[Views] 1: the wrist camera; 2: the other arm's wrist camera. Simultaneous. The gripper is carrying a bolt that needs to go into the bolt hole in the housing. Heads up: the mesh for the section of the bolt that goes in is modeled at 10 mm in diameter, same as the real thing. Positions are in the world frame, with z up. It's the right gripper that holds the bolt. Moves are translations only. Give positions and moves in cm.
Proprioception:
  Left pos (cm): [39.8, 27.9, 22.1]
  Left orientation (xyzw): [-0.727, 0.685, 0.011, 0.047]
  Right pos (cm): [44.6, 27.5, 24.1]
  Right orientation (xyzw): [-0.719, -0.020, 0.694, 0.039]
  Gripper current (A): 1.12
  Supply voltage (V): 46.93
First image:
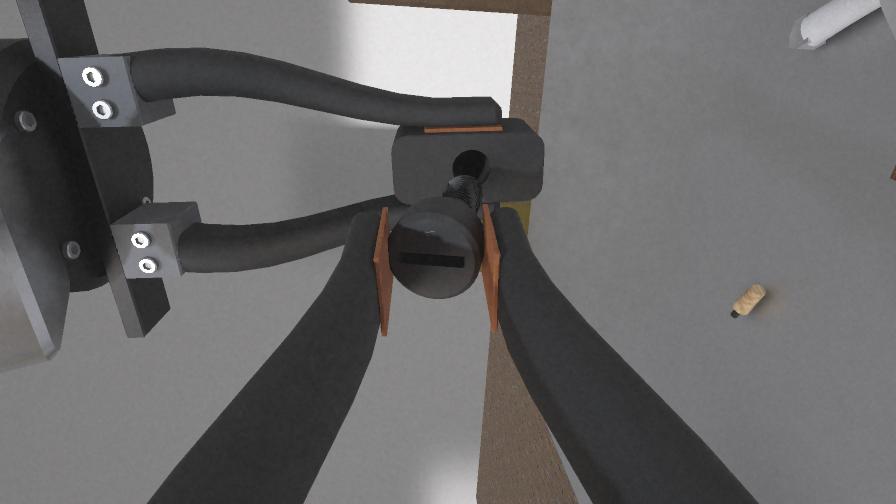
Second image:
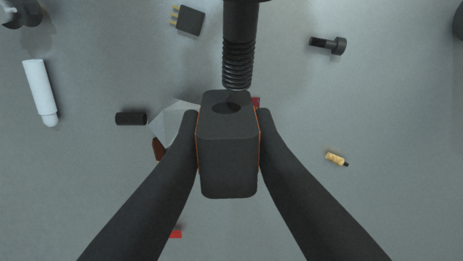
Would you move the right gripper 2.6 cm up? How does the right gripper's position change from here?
[0.0, 0.0, 2.6]
